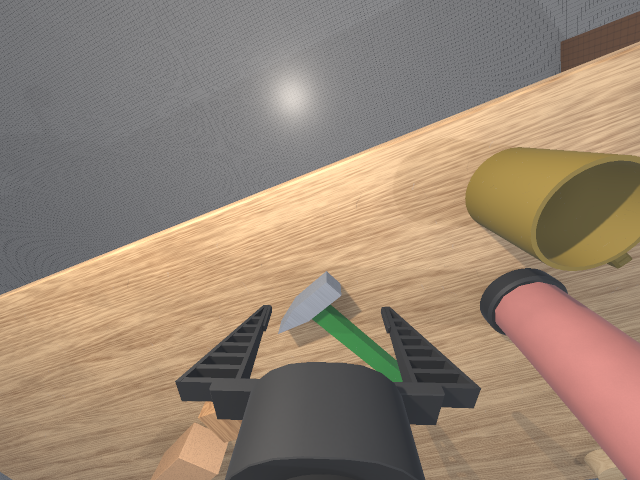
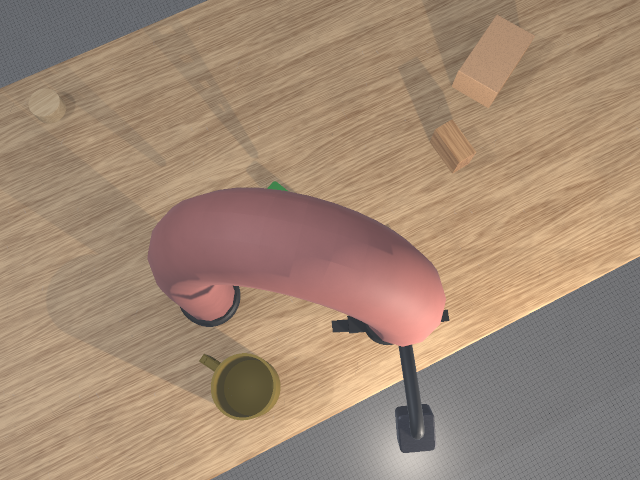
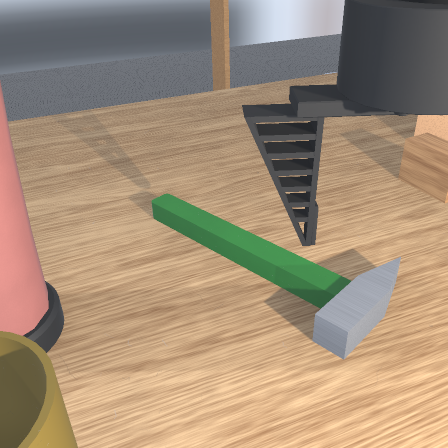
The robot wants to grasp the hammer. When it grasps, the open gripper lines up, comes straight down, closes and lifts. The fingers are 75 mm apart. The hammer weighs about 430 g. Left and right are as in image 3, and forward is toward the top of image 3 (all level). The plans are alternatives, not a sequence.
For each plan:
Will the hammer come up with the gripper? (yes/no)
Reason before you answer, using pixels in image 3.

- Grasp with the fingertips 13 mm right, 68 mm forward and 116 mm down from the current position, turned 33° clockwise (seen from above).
Open fingertips: (308, 303) and (414, 341)
Their height above the table: 10 mm
Way in: clear.
The fingers overlap it by 15 mm from their tips.
Width at the pads: 25 mm
Once gripped, the pads press on it about 10° from head-on.
Weight: about 430 g
Center of mass: (342, 297), 20 mm horizontally from the middle of where it's gripped
The pads can hold that.
Answer: yes

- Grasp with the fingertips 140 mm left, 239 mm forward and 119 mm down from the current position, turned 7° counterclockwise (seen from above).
Open fingertips: (126, 210) and (201, 203)
Their height above the table: 7 mm
Way in: clear.
The fingers overlap it by 12 mm from their tips.
They meet a corner or a slope.
That's too steep for friction to hold.
Answer: no

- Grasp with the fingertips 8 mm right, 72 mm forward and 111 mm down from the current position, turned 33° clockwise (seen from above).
Open fingertips: (300, 296) and (405, 333)
Their height above the table: 15 mm
Way in: clear.
The fingers overlap it by 10 mm from their tips.
Width at the pads: 26 mm
Once gripped, the pads press on it about 10° from head-on.
Weight: about 430 g
Center of mass: (342, 297), 20 mm horizontally from the middle of where it's gripped
The pads can hold that.
Answer: yes
